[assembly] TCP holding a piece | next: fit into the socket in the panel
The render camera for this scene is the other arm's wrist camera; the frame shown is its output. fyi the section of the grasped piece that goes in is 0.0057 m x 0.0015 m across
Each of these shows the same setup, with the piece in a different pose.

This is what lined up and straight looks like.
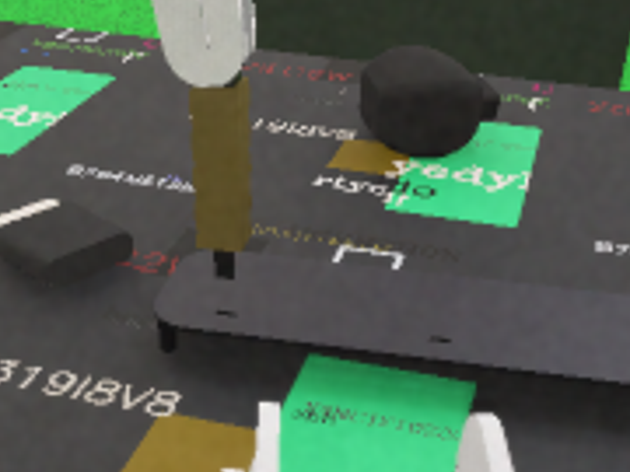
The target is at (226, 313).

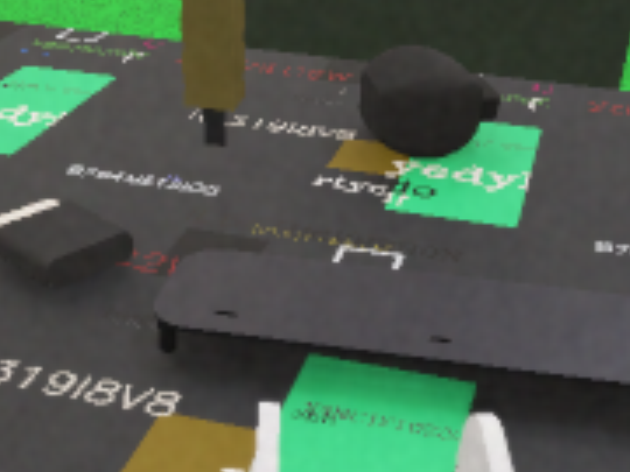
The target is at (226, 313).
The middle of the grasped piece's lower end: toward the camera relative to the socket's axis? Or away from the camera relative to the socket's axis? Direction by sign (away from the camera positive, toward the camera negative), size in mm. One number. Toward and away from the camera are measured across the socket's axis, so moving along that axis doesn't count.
+0.3
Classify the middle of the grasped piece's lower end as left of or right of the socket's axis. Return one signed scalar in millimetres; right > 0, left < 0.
-1.4

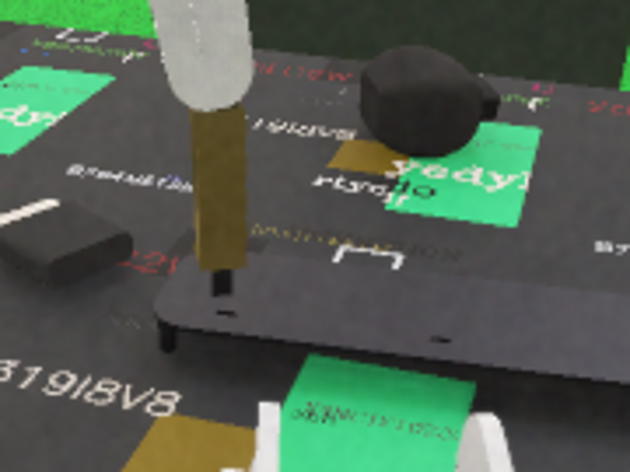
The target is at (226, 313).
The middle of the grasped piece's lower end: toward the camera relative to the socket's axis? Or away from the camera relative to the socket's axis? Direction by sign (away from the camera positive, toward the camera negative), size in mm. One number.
-4.7
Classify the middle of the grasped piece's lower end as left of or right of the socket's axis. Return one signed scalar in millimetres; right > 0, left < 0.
-1.1

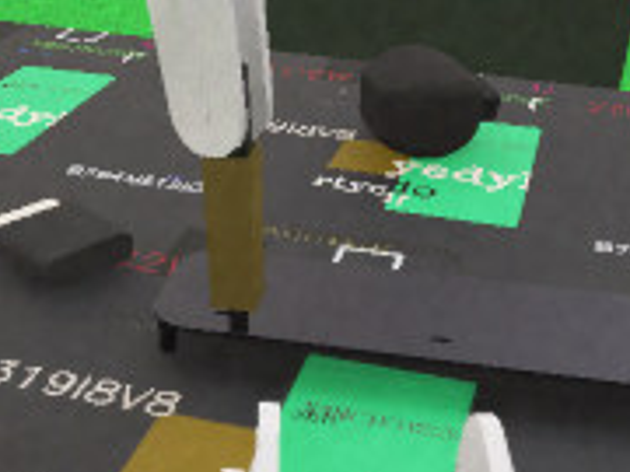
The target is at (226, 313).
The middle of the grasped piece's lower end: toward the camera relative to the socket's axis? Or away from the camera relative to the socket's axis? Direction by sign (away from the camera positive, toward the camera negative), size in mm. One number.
-10.1
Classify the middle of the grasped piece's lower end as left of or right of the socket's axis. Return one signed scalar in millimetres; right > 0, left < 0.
+3.6

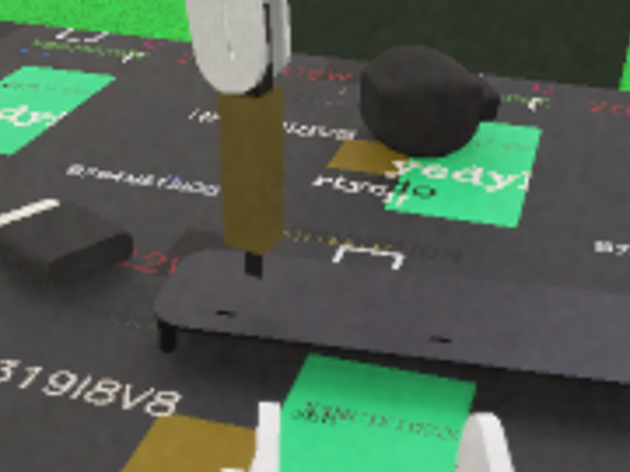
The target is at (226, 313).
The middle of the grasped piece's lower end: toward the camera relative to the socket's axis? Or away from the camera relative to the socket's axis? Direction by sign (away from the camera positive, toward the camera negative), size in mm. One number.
+5.6
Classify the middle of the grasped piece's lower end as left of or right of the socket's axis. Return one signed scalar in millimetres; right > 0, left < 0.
+8.3

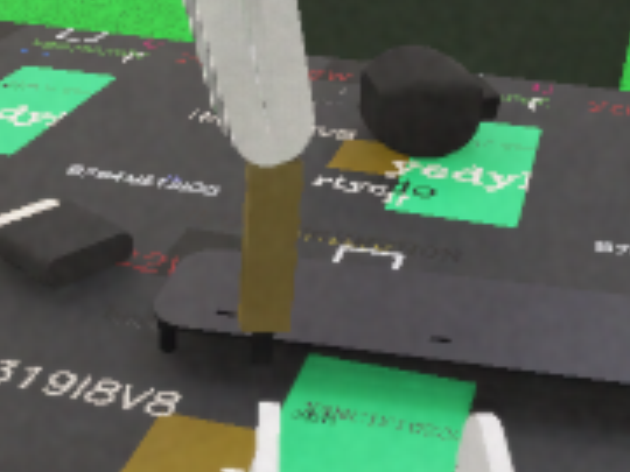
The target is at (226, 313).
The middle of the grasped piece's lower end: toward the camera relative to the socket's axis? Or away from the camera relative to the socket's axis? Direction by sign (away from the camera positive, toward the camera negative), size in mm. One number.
-26.5
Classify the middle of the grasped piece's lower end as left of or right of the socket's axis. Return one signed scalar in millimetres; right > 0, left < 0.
+9.1

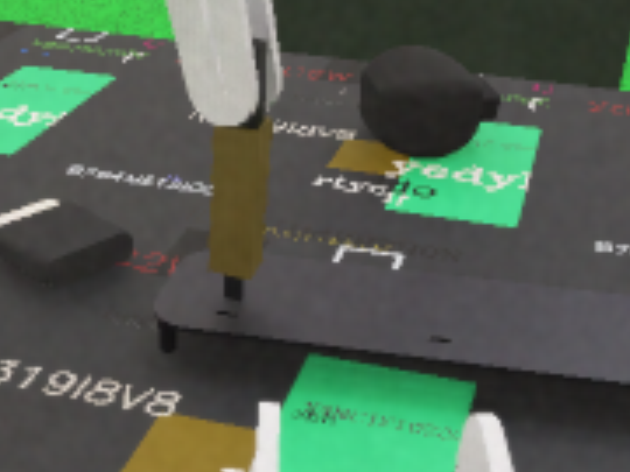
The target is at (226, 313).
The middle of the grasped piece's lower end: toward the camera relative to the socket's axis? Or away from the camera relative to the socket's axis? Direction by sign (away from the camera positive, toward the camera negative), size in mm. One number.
+7.5
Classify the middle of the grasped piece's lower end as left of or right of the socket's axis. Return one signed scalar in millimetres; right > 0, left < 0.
+2.2

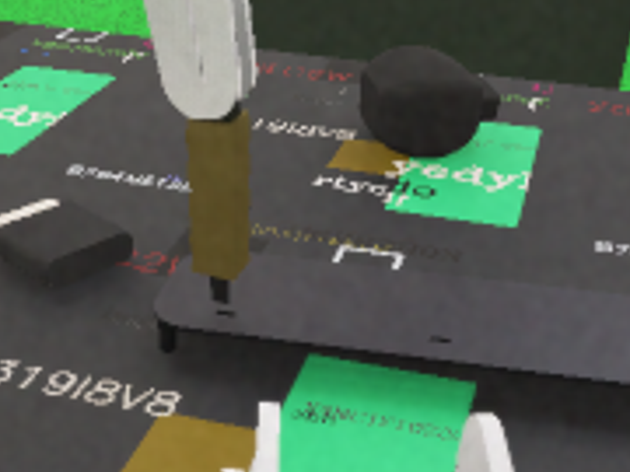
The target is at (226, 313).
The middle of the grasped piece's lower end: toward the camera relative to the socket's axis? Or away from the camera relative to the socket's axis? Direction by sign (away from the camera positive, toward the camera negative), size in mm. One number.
-0.5
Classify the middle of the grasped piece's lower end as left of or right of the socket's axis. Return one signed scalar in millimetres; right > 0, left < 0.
-1.3
